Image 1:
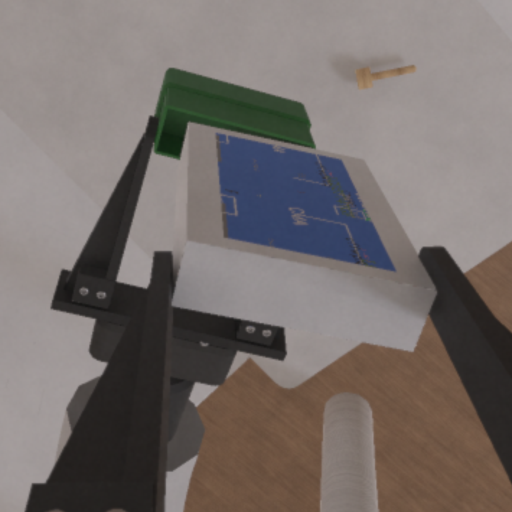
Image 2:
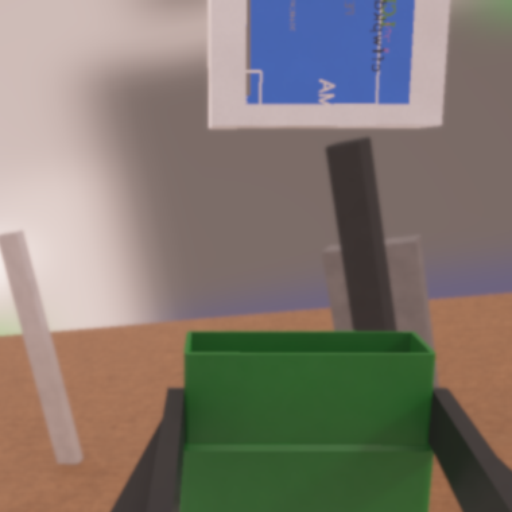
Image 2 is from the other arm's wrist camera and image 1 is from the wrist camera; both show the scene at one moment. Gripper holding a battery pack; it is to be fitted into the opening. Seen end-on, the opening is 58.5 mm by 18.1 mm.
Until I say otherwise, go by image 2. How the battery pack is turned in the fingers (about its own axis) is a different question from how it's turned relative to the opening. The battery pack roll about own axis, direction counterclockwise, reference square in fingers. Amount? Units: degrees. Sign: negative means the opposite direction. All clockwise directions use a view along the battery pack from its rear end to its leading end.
-14
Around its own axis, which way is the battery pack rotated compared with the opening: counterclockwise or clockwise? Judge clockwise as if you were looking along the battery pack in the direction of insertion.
counterclockwise
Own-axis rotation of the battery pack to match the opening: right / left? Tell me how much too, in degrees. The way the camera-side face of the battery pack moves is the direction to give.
3° left
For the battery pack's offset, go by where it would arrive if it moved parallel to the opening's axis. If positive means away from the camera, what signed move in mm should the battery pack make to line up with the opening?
-17.8 mm
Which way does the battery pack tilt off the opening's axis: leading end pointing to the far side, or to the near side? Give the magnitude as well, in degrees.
2° to the near side
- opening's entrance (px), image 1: (234, 148)
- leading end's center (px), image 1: (270, 165)
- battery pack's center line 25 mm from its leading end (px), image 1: (278, 196)
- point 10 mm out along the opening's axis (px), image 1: (235, 158)
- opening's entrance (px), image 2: (305, 342)
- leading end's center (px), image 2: (320, 126)
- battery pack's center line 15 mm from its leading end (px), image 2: (322, 65)
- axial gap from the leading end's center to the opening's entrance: 52.8 mm
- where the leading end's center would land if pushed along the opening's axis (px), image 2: (313, 324)
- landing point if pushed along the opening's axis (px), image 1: (258, 110)
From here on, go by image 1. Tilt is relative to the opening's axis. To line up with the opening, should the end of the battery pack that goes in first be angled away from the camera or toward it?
toward
